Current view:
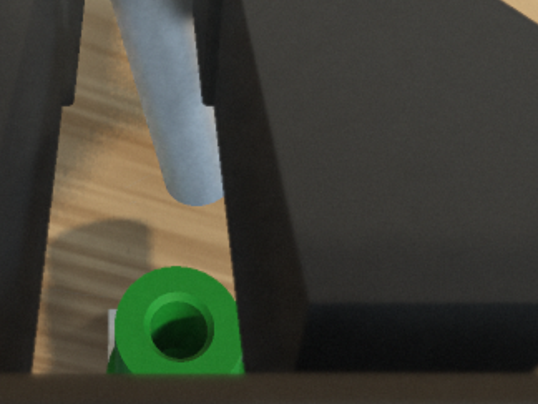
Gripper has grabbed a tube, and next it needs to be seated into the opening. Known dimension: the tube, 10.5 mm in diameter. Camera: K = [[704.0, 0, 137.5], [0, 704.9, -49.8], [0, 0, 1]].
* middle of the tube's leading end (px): [199, 175]
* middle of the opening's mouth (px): [178, 325]
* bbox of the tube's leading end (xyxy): [165, 148, 234, 206]
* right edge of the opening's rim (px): [208, 328]
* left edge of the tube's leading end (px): [164, 177]
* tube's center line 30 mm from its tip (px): [159, 17]
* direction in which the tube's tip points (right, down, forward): [0.21, 0.83, 0.52]
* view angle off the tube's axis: 40 degrees
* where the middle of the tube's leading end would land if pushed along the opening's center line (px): [188, 335]
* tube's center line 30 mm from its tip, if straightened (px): [211, 15]

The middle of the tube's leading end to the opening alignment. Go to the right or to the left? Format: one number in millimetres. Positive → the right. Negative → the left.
-1.8

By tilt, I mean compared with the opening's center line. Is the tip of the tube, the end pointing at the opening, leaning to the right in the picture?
Yes

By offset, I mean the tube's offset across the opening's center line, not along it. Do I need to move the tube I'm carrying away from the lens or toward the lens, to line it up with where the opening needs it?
I need to move it away from the lens.

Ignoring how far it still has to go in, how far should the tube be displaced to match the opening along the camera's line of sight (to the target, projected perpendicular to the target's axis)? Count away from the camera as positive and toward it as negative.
+1.7 mm
